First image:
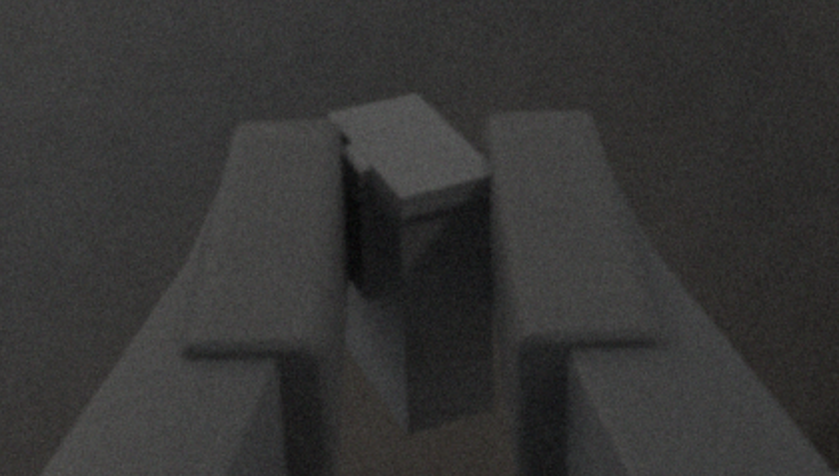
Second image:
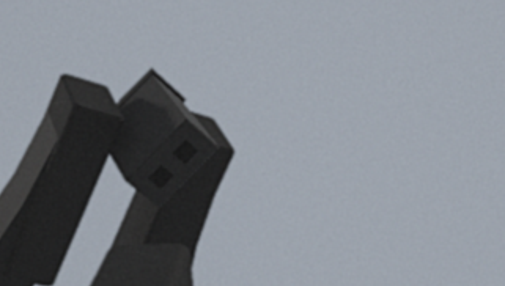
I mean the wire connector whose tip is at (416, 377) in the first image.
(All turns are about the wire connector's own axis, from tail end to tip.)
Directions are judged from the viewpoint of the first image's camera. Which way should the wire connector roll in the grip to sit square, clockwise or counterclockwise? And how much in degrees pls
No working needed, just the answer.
23.6° clockwise
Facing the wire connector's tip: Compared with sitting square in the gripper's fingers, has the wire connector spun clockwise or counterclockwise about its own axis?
Clockwise
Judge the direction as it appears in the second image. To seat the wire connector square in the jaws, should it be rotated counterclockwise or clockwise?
Counterclockwise
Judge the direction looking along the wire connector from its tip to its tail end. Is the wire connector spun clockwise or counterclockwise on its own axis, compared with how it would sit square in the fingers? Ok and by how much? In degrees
23.6° clockwise
